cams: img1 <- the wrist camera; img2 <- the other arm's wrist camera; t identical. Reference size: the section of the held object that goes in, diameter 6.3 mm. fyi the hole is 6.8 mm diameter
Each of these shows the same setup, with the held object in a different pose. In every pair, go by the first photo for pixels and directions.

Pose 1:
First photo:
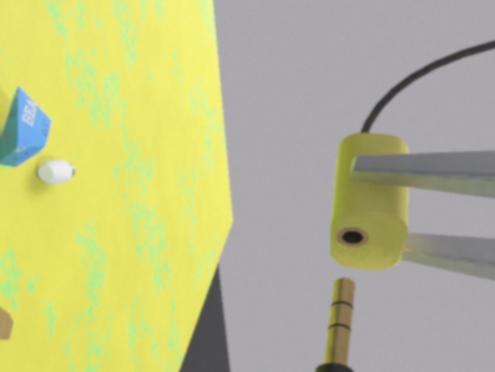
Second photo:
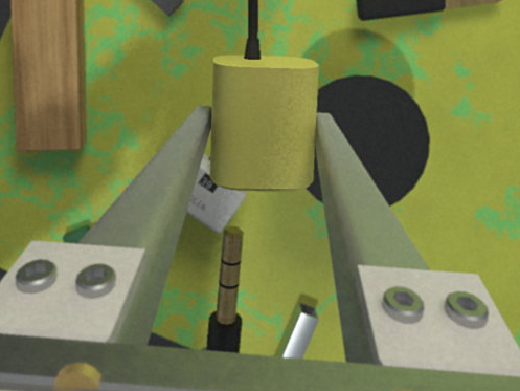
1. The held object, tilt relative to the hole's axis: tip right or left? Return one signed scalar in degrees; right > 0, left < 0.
2
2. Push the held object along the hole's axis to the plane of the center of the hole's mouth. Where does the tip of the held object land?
[348, 229]
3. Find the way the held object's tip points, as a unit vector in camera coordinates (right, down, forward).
[0.10, -0.83, 0.54]

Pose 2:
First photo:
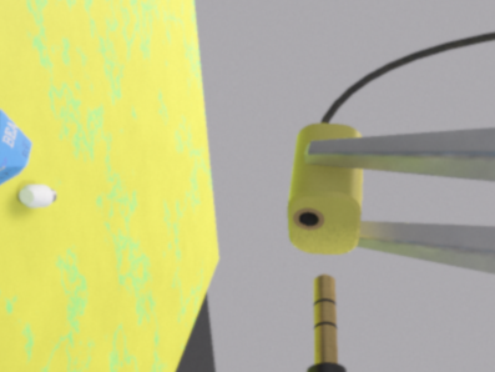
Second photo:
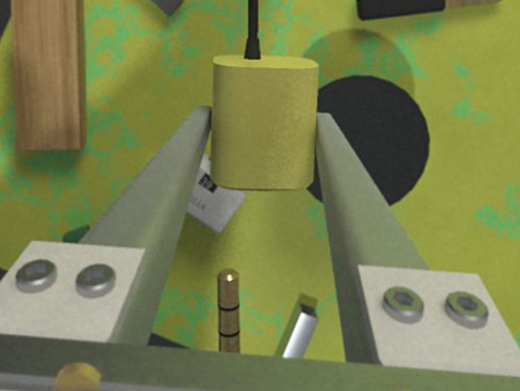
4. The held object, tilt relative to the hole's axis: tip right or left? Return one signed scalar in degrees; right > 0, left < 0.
-5
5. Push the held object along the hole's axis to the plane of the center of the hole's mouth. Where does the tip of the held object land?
[329, 208]
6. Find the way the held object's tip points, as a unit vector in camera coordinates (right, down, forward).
[-0.03, -0.85, 0.52]

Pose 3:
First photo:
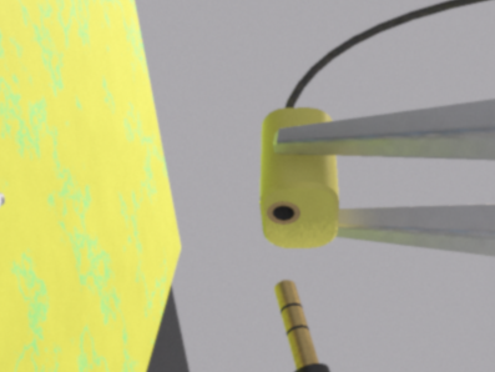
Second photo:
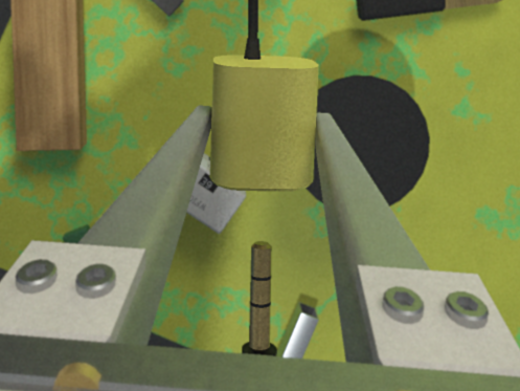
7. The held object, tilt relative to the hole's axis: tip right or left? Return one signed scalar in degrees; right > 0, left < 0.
-13
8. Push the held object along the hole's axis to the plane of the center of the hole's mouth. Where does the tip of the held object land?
[283, 224]
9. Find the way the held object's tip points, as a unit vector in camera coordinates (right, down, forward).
[-0.27, -0.81, 0.51]

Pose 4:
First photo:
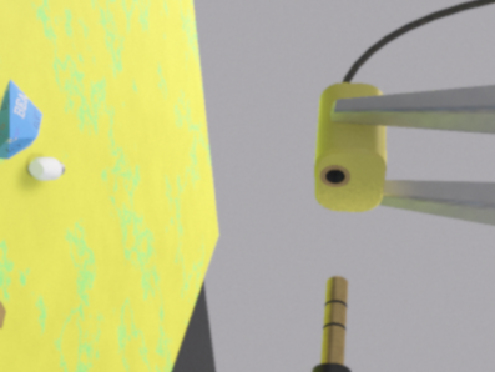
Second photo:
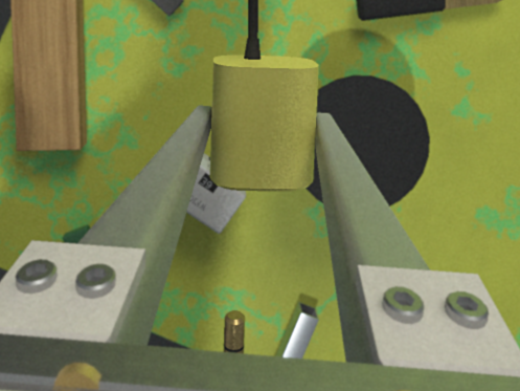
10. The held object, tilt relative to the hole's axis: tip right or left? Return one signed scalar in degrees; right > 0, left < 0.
1
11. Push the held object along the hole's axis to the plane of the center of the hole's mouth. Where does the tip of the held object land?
[341, 171]
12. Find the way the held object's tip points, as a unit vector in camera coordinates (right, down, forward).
[0.05, -0.84, 0.53]

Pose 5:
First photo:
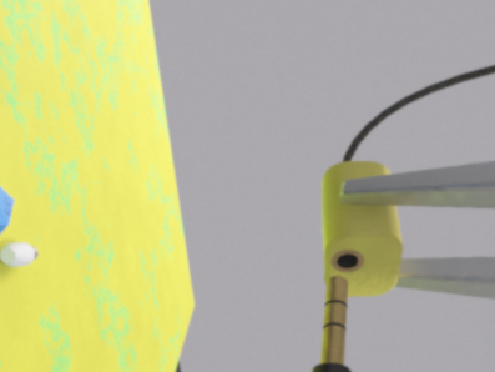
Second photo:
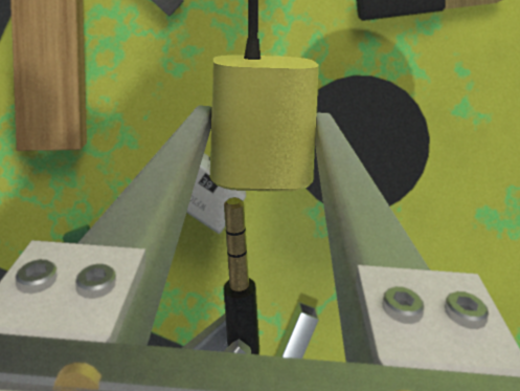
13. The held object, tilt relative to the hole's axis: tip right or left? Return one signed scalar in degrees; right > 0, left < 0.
6
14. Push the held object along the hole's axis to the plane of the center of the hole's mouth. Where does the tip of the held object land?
[335, 252]
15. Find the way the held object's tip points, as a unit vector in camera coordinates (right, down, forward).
[0.05, -0.84, 0.53]
